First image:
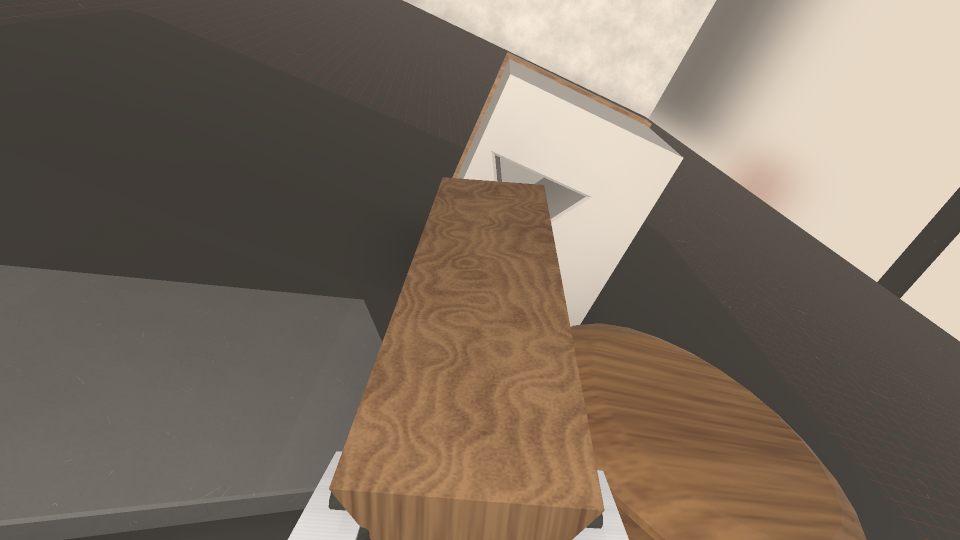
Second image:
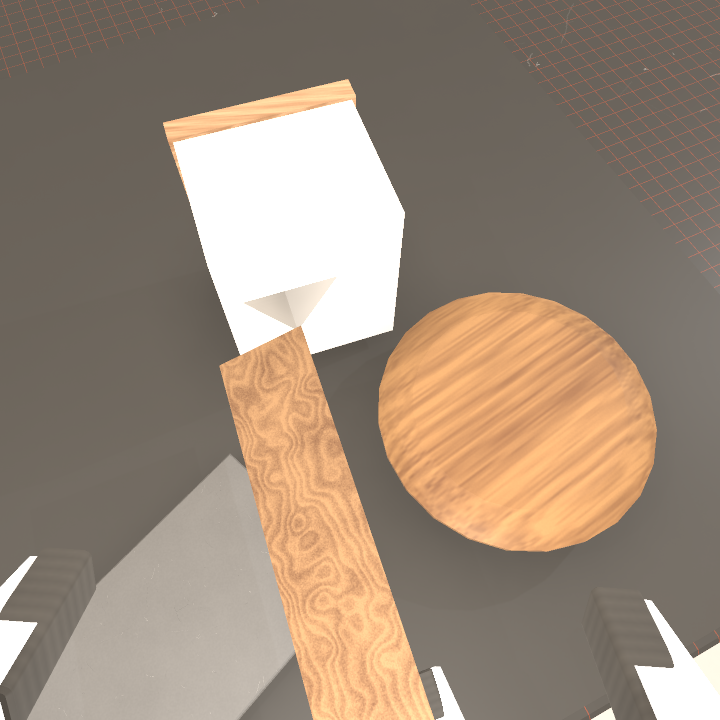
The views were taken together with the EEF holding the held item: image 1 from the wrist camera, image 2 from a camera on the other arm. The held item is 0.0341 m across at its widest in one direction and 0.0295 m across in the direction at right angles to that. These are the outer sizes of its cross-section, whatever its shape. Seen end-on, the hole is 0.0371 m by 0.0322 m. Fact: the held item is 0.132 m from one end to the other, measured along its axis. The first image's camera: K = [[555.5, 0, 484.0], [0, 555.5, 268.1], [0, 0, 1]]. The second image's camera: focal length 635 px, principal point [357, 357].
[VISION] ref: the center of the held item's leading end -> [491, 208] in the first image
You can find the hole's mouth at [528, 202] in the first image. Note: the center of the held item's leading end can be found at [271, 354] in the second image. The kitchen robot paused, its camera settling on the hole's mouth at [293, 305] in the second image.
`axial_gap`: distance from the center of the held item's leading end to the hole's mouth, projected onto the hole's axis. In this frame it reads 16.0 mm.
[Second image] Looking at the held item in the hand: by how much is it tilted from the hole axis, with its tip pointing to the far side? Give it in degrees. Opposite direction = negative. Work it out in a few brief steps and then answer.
If it were straight, the held item would be seen about 62° from end-on
It's seen about 63° from end-on
Its back end leans 63 - 62 = 1° to the far side, so its tip points to the near side
=> -1
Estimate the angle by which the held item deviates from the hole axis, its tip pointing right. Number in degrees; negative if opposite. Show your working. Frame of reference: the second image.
Tip at [271, 354]
50 mm back along its center line: [310, 479]
If it were straight, that would be at [310, 478]
The difference has a component of 0.3 px left
At about 2.97 px/mm, that's 0.3 / 2.97 = 0.1 mm
Its back end leans asin(0.1 / 50) = 0° that way
=> 0
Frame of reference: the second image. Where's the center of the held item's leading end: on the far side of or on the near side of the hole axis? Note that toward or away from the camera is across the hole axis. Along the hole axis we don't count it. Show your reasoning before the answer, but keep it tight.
The second image: tip at [271, 354], hole at [293, 305]
The first image: tip at [491, 208], hole at [528, 202]
Let g be the gap along the axis, d the offset away from the second image's camera, and s the offset to the right in the second image
s ≈ -13.5 mm
In the second image it looks 14.5 mm out along the axis: 0.85 g + 0.52 d + 0.02 s = 14.5
In the first image it looks 0.6 mm out along the axis: 0.33 g + 0.82 d + 0.47 s = 0.6
Solving: g = 16.2 mm, d = 2.0 mm
=> far side
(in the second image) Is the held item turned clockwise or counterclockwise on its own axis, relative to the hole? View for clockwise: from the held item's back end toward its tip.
counterclockwise
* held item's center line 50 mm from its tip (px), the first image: [485, 273]
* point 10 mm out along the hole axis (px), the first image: [529, 211]
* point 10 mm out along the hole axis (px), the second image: [301, 327]
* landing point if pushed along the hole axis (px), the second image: [260, 319]
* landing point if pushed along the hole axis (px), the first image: [492, 194]
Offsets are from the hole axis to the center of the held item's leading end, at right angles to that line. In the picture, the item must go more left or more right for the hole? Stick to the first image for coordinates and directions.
More right
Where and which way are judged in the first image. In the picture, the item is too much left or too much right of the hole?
Too much left
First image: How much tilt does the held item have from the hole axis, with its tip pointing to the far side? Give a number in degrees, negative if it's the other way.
0
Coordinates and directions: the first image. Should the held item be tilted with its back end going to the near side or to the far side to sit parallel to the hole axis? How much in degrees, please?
0 degrees
